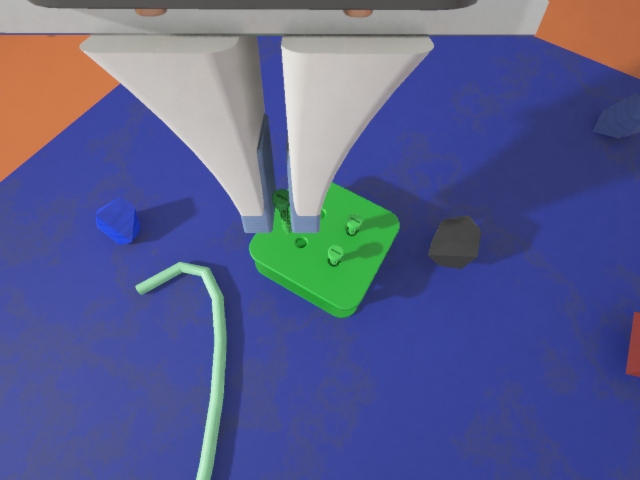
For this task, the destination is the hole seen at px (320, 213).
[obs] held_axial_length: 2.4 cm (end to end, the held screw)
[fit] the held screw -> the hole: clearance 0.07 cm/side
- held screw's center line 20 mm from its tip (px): (282,204)
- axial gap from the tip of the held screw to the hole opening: 12.8 mm
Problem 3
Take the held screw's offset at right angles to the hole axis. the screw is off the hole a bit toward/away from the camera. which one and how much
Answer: toward, 13.0 mm
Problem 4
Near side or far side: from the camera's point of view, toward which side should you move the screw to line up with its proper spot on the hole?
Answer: Far side
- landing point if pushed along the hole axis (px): (289,244)
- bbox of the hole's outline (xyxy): [314, 208, 325, 218]
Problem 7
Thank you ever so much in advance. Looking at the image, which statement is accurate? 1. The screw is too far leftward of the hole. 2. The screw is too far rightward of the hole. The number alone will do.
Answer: 1
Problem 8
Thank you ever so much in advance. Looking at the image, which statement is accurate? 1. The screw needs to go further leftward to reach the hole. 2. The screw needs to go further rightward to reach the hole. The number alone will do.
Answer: 2
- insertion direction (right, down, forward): [-0.03, 0.39, 0.92]
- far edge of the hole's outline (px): (319,208)
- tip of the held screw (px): (287,230)
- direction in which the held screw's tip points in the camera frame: [-0.01, 0.37, 0.93]
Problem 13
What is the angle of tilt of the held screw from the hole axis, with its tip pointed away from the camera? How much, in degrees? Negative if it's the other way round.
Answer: 2
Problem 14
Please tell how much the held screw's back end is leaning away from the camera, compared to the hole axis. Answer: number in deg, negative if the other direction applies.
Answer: -2
